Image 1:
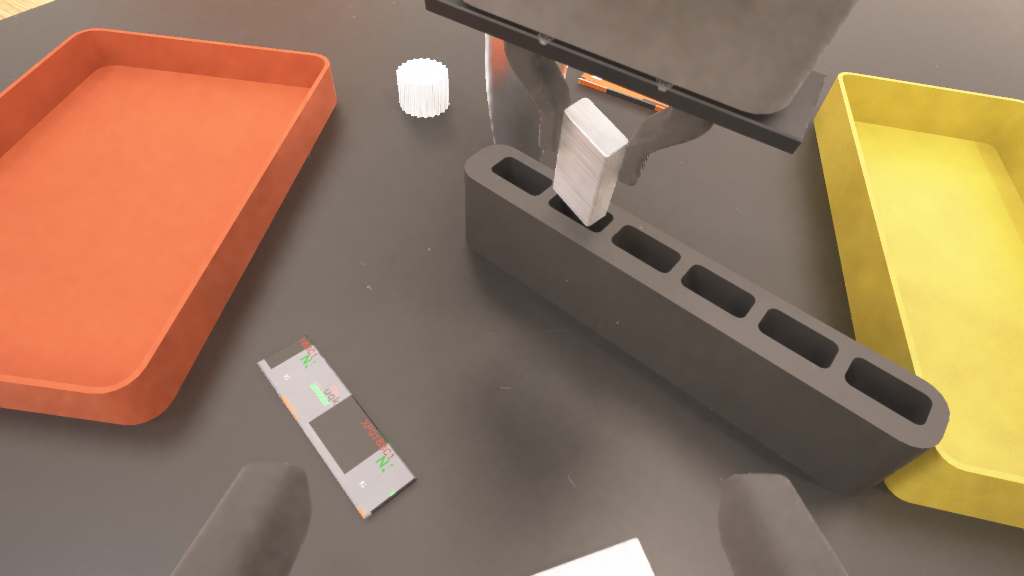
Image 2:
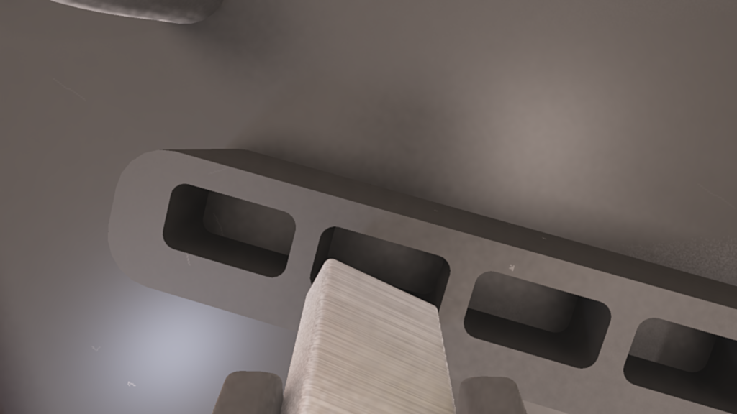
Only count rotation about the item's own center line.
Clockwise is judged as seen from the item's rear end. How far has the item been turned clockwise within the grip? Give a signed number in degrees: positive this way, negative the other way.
26.7
